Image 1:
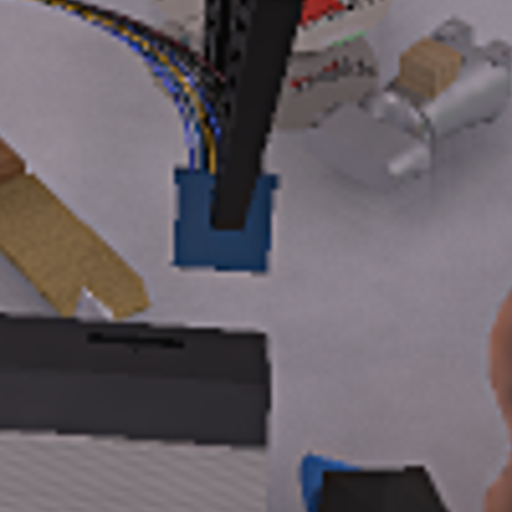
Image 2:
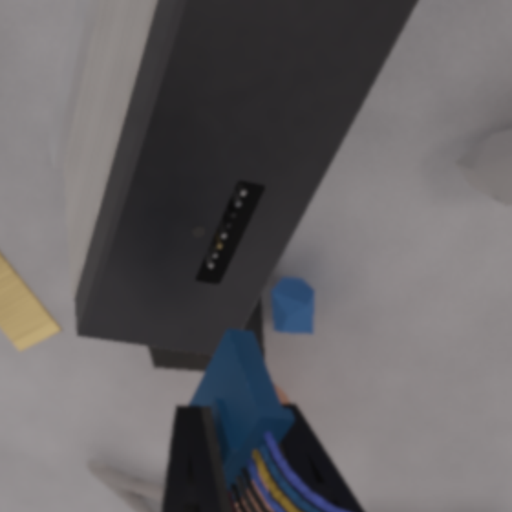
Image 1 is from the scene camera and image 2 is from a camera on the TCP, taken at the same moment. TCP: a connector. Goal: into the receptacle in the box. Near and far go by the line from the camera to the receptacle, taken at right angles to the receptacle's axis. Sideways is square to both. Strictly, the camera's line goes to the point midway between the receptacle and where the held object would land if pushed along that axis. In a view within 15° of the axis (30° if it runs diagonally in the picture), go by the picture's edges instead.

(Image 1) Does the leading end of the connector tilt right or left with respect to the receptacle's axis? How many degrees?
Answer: 0 degrees

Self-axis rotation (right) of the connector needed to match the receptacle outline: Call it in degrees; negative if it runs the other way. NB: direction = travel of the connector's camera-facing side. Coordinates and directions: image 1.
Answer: 0

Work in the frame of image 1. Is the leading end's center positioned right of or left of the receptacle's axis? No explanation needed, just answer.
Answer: right

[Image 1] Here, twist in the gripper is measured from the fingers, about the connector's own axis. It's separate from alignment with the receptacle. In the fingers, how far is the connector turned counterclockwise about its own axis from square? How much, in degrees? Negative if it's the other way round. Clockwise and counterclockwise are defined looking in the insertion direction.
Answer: -13

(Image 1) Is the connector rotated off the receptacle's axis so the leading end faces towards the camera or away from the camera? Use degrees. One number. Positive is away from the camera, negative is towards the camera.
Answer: -2

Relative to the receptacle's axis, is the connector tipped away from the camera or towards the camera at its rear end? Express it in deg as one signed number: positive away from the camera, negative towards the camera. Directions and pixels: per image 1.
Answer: 2

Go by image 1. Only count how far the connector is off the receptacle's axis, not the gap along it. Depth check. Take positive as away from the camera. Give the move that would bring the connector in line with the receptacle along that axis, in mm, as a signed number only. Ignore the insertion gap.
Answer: -1.1

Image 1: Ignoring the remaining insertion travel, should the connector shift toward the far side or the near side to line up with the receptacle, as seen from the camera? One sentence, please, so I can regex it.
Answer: It should shift toward the near side.
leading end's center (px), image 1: (220, 267)
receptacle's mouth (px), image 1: (136, 340)
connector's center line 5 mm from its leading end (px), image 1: (222, 243)
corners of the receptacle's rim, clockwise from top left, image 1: (88, 333), (184, 339), (184, 348), (87, 341)
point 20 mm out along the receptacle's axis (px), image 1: (142, 244)
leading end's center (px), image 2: (217, 372)
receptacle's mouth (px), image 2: (228, 236)
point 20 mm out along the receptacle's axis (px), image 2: (256, 312)
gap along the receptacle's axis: 16.1 mm
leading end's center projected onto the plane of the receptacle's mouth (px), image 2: (200, 310)
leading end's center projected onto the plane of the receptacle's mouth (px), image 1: (215, 344)
